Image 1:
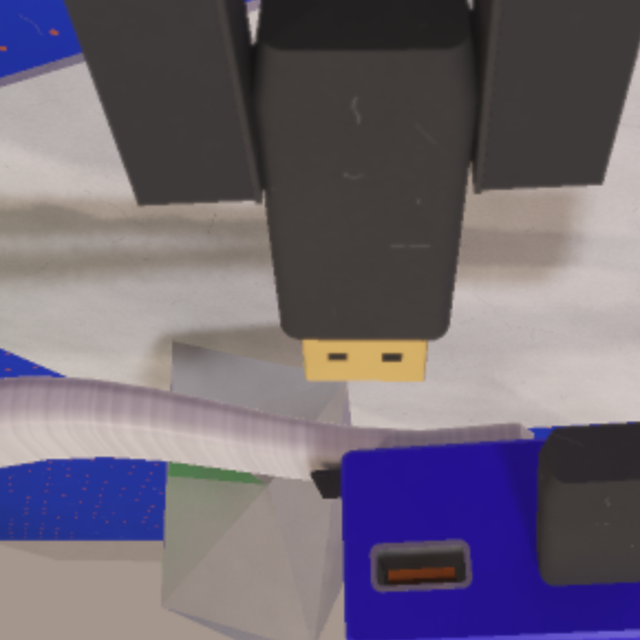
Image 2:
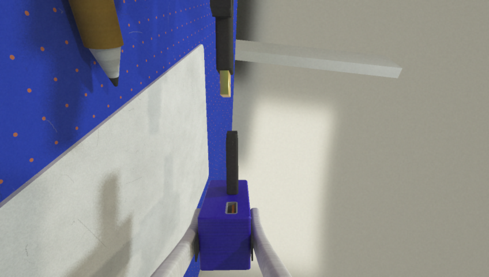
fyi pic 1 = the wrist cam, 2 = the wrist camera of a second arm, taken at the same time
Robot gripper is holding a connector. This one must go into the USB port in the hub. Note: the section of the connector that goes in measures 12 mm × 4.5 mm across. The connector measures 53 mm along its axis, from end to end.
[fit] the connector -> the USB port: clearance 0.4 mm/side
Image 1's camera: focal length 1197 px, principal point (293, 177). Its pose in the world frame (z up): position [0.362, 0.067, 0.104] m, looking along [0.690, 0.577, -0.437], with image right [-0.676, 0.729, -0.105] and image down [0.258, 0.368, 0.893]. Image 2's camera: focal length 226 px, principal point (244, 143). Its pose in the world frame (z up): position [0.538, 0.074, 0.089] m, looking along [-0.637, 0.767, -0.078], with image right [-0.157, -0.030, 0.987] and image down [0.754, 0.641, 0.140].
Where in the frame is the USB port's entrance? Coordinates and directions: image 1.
(420, 565)

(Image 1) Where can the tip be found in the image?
(364, 361)

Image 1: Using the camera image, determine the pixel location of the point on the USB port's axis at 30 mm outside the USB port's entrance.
(403, 495)

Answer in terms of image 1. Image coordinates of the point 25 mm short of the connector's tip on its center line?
(364, 232)

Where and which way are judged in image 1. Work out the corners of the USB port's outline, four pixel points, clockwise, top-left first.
(375, 549), (463, 545), (466, 582), (377, 586)

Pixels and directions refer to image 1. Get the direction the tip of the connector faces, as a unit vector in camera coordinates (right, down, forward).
[0.05, 0.56, 0.83]

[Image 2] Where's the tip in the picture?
(225, 96)

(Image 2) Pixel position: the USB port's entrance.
(231, 207)

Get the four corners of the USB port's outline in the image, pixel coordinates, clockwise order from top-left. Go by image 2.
(227, 202), (236, 202), (236, 213), (226, 213)

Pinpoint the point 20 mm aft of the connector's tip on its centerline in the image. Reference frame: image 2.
(225, 56)

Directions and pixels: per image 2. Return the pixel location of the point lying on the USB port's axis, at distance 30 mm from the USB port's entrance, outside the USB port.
(231, 158)

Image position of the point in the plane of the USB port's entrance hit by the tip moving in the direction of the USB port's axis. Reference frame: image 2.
(227, 208)

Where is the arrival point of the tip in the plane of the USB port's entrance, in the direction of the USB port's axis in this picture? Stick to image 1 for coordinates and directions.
(413, 549)

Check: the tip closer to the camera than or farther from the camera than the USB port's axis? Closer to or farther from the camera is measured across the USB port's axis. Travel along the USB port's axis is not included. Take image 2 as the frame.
Closer

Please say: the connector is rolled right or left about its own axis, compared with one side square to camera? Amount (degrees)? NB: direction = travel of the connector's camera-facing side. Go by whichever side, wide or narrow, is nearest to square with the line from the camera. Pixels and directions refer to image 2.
5.5° left

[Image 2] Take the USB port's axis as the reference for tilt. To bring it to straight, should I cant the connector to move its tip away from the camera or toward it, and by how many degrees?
Tip away from the camera, 6.2°

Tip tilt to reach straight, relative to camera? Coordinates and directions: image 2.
6.2° away from the camera.

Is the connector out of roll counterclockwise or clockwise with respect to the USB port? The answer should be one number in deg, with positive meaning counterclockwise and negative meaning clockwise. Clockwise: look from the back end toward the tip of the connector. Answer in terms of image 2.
-2.3

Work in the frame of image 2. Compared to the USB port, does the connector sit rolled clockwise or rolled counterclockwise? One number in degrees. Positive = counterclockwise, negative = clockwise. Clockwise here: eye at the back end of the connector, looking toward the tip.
-2.3
